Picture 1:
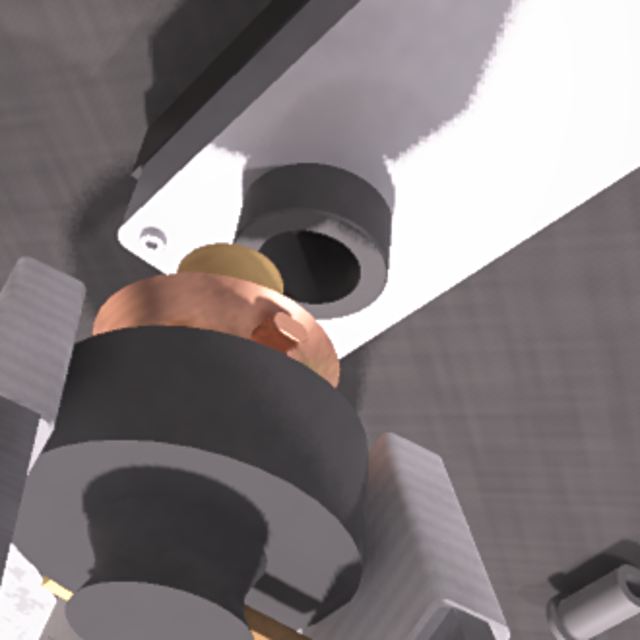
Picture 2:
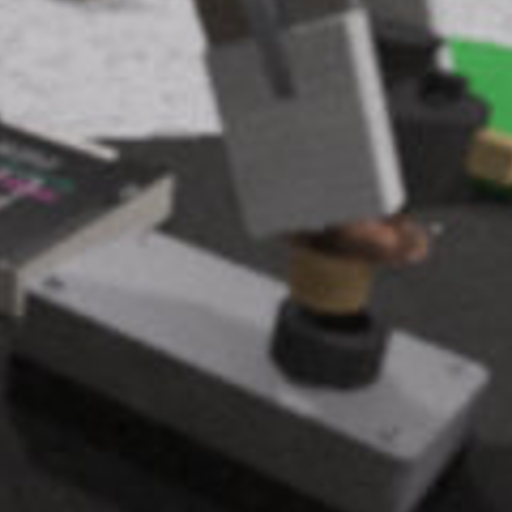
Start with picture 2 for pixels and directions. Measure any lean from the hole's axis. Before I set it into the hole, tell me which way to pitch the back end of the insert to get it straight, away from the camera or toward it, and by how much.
Toward the camera by 2°

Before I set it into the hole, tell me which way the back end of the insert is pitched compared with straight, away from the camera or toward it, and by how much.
Away from the camera by 2°

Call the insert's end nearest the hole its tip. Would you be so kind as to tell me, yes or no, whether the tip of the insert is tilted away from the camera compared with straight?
No

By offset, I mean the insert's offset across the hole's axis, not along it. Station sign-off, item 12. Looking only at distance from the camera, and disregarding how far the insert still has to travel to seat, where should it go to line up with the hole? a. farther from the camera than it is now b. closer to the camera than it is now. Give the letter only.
a

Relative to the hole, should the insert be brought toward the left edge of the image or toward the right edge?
It should be brought toward the right edge.
